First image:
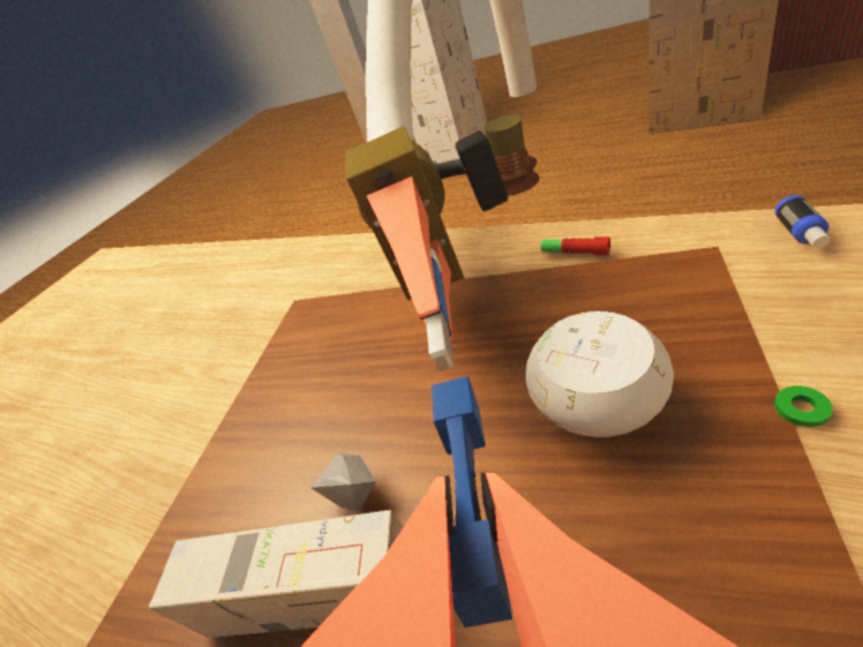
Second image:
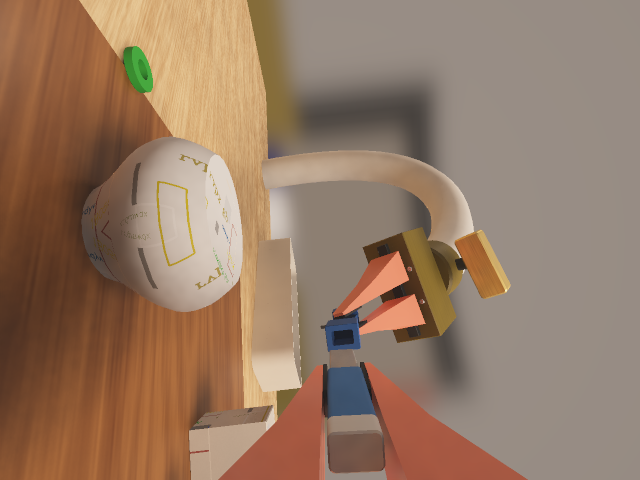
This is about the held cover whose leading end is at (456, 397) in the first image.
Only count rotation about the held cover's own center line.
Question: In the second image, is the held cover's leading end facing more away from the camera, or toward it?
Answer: Toward

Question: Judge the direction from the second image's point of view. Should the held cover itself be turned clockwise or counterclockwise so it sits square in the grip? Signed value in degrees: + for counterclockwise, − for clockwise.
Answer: +12

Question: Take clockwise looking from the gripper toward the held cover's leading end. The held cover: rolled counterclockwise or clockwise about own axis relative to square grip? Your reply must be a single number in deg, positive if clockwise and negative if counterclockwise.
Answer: -12
